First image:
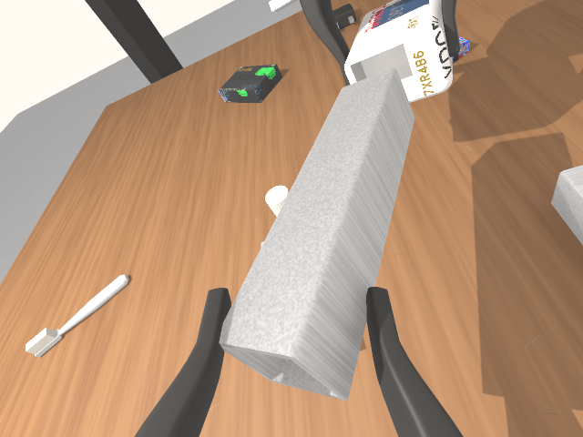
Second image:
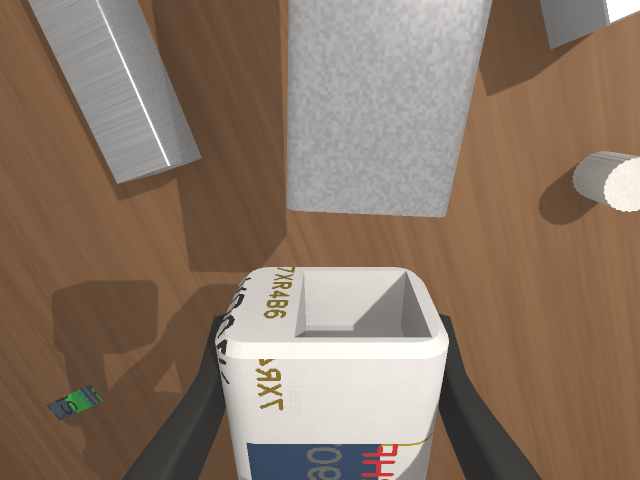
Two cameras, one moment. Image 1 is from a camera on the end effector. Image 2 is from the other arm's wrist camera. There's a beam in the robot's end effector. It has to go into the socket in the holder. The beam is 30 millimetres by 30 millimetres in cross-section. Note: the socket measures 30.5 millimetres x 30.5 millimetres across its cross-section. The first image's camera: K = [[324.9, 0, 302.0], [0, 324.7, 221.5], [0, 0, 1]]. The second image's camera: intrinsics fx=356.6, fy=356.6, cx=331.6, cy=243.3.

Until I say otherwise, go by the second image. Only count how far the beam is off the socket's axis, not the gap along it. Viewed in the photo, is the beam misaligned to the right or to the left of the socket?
Left

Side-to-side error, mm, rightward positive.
-0.7 mm
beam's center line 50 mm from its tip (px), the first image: (354, 168)
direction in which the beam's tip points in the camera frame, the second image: [-0.06, 0.90, 0.43]

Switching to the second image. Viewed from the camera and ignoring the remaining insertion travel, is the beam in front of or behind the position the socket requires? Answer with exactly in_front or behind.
in_front

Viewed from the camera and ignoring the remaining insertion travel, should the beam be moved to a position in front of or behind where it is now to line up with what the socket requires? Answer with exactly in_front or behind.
behind
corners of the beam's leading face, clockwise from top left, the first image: (339, 89), (395, 66), (415, 120), (362, 135)
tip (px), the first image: (377, 104)
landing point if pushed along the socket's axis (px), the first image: (384, 75)
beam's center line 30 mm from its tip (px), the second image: (375, 31)
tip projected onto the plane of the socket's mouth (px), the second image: (355, 304)
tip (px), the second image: (359, 189)
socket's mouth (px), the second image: (358, 299)

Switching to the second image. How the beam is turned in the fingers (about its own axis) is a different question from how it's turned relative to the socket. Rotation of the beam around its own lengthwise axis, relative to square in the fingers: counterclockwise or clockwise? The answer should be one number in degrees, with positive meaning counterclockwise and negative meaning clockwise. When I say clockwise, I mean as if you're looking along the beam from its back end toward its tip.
33
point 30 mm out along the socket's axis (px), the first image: (377, 108)
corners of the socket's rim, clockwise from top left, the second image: (304, 270), (406, 270), (432, 337), (294, 337)
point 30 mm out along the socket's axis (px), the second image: (362, 186)

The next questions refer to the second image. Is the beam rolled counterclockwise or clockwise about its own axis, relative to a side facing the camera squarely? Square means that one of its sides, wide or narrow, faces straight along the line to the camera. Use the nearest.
counterclockwise
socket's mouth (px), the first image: (384, 80)

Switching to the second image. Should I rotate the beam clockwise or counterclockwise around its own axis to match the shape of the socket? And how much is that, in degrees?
clockwise, 3°
